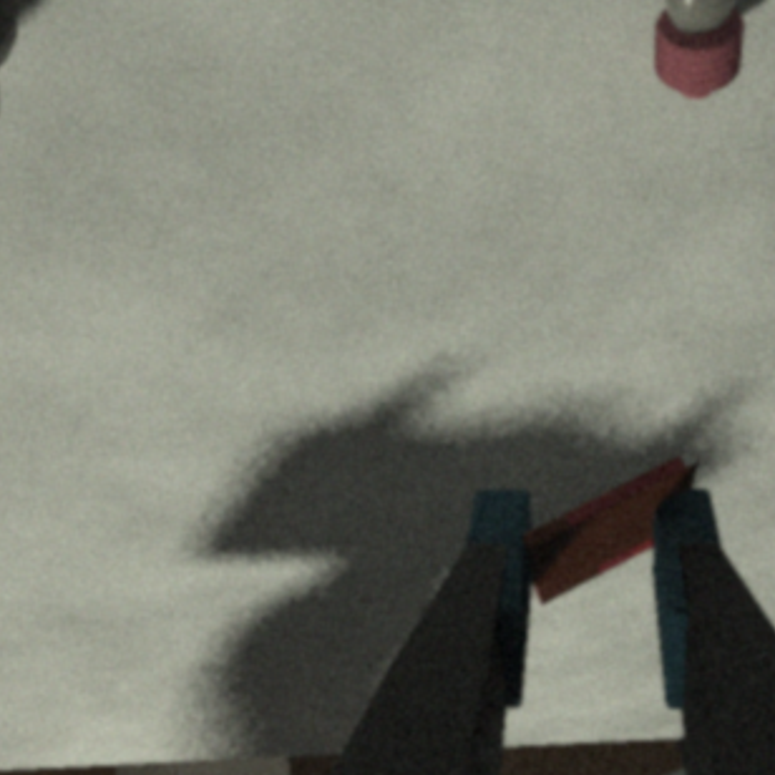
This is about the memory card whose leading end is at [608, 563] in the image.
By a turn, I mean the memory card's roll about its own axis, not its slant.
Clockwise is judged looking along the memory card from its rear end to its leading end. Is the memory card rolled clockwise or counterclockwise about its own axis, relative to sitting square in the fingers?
Counterclockwise

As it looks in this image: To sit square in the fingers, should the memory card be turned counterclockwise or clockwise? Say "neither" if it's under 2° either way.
Clockwise

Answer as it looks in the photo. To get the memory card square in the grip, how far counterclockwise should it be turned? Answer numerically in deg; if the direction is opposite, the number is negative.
-28

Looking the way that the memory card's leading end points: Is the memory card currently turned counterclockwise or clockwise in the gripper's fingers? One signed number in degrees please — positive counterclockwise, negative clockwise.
28
